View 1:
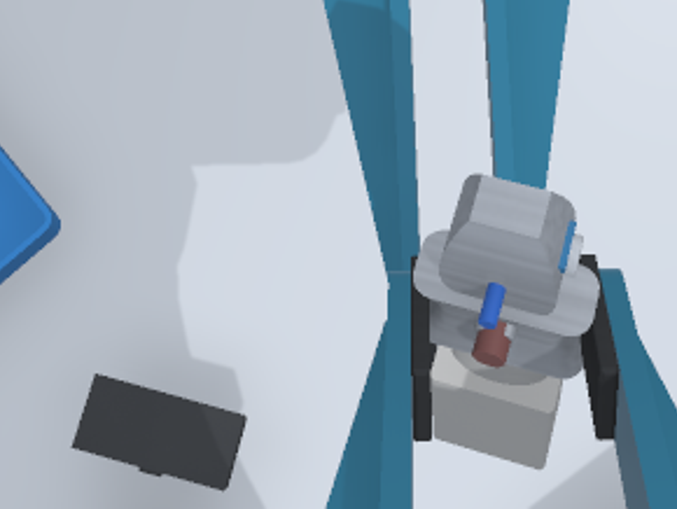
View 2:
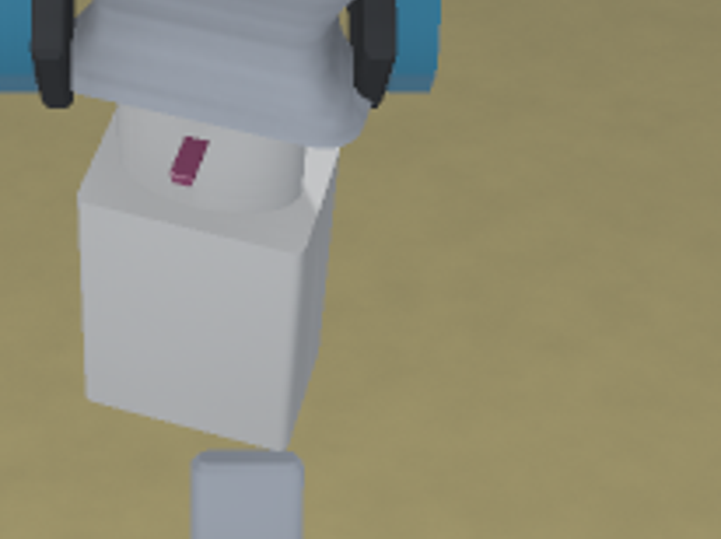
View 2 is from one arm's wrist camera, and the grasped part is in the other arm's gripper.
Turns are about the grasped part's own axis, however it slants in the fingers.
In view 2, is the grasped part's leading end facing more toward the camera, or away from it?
Away
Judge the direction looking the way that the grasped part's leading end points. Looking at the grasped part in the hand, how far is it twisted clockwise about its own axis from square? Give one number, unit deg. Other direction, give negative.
17
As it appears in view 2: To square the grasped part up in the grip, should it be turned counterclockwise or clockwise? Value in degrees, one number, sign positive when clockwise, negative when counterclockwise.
-17
